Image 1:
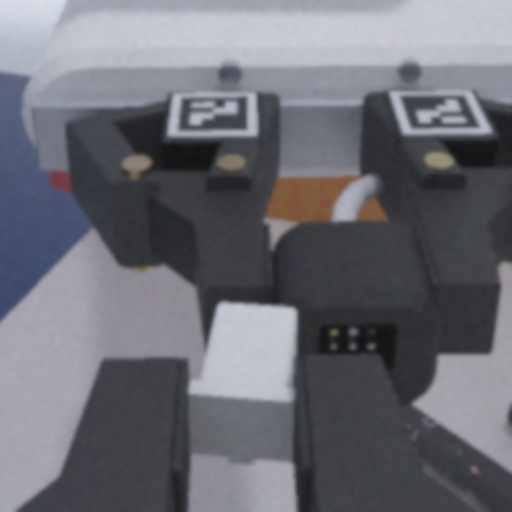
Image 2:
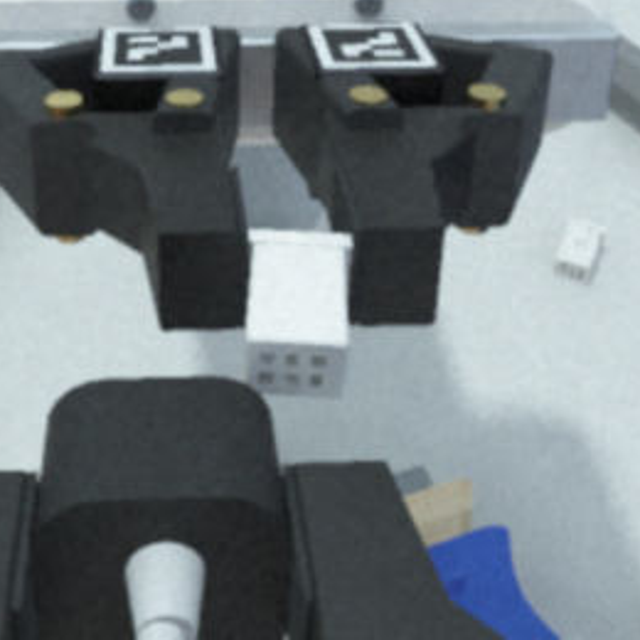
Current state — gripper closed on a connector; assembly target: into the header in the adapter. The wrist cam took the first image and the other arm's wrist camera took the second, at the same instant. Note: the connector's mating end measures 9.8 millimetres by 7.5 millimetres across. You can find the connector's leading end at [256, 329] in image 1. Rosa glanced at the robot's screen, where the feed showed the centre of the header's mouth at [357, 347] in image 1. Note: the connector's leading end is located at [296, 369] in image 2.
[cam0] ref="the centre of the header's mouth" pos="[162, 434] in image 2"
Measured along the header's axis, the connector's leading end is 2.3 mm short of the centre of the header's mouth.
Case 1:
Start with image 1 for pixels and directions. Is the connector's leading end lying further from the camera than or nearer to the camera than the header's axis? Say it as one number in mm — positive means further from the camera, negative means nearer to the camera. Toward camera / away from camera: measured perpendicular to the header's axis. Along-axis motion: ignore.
-6.7
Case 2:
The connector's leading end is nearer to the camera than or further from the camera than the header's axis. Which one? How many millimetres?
Nearer, 6.7 mm
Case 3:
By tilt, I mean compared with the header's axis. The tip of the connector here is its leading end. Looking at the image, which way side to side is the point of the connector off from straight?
Right
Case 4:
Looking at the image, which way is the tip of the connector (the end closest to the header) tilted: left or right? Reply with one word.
right
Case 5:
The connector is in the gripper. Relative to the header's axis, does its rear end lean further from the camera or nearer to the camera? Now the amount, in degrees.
Nearer, 6°
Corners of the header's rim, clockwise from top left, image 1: [319, 324], [398, 323], [394, 370], [317, 371]
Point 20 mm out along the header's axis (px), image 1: [380, 483]
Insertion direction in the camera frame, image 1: [-0.02, -0.40, 0.92]
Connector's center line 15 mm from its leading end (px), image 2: [296, 269]
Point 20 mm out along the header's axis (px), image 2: [160, 307]
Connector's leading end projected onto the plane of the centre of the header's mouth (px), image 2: [299, 386]
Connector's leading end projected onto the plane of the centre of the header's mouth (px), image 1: [256, 316]
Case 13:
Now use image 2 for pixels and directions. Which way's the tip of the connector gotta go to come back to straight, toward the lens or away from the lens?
Toward
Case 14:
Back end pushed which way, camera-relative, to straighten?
Away from the camera.
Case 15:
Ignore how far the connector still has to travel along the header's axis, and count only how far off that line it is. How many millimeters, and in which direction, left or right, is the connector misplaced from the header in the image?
13.5 mm, right
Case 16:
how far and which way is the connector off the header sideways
13.5 mm right
